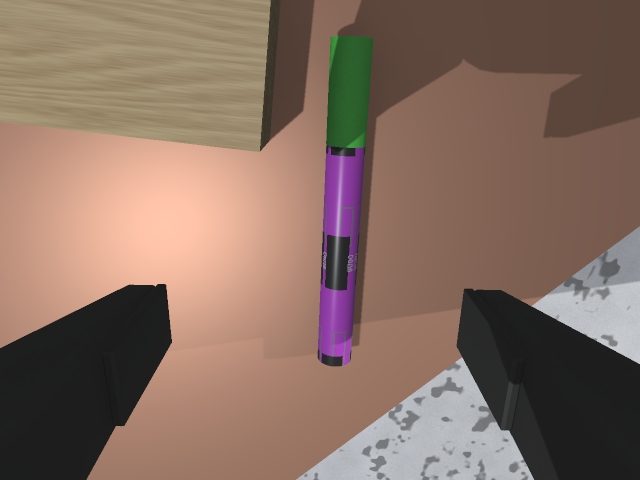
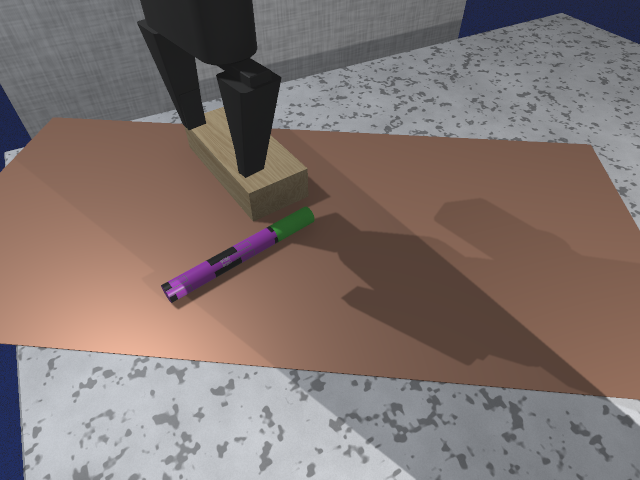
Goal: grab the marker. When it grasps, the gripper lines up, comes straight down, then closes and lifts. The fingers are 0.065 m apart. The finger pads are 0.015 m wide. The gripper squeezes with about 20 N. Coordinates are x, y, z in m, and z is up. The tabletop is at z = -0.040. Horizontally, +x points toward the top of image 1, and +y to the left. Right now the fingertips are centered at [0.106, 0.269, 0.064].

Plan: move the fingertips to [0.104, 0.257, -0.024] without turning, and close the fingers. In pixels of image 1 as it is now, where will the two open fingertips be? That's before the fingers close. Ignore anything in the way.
[265, 214] and [423, 216]

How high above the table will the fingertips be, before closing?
0.016 m

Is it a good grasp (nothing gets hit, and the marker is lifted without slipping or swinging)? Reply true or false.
false
